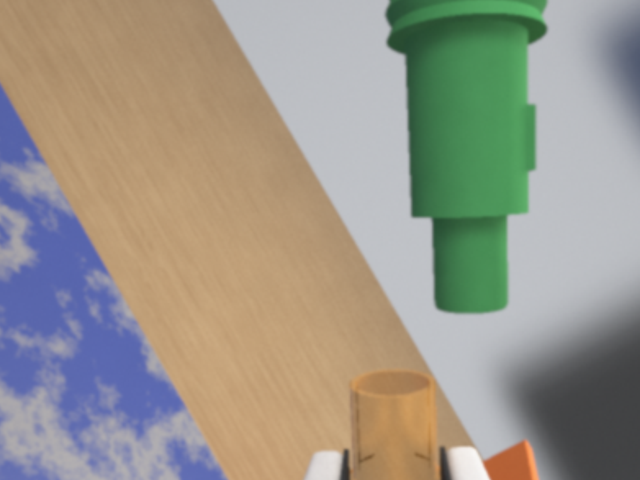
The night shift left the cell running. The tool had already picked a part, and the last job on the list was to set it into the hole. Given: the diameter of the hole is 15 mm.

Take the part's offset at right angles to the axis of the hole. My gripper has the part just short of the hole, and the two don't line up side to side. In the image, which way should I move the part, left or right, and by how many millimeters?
Left, 15.9 mm
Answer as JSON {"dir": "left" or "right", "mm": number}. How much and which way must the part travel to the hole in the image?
{"dir": "left", "mm": 15.9}
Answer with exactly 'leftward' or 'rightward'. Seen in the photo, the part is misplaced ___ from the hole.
rightward
